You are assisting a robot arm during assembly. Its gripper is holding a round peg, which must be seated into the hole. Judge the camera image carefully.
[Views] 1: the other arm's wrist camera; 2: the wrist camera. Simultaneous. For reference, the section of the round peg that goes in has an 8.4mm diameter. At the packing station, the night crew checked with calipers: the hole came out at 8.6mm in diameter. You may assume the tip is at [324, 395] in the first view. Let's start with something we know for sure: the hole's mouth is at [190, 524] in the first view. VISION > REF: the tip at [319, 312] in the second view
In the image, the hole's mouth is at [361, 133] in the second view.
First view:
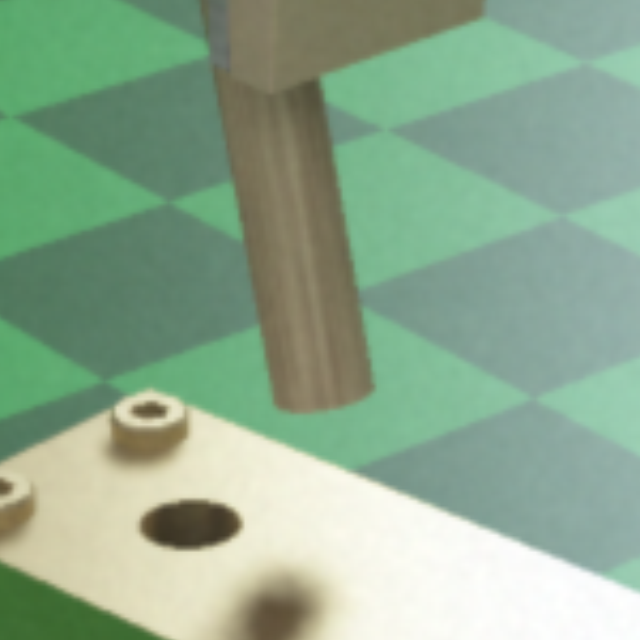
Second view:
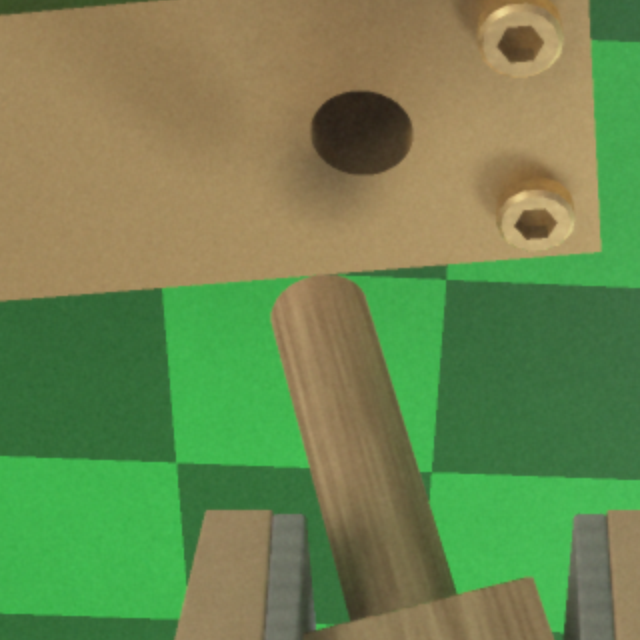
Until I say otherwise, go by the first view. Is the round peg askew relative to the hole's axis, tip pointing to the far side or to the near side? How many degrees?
10° to the near side
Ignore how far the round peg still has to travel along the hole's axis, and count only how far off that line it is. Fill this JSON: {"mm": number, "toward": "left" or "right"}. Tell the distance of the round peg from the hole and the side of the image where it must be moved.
{"mm": 11, "toward": "left"}
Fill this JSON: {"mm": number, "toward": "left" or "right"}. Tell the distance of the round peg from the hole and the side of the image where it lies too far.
{"mm": 11, "toward": "right"}
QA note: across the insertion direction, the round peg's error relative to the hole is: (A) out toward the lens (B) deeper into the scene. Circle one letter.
B
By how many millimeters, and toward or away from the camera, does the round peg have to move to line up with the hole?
4 mm toward the camera.
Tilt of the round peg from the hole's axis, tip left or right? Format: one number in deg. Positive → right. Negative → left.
+9
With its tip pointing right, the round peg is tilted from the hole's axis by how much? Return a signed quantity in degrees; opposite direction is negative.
+9
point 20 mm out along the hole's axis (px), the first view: [182, 302]
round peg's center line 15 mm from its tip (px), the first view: [292, 218]
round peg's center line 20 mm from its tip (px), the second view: [368, 482]
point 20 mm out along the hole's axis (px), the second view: [355, 300]
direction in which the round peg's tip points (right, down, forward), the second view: [-0.23, -0.79, 0.57]
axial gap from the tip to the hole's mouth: 9 mm
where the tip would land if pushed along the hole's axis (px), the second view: [323, 240]
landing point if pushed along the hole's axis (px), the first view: [326, 494]
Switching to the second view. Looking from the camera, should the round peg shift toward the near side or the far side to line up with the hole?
Near side
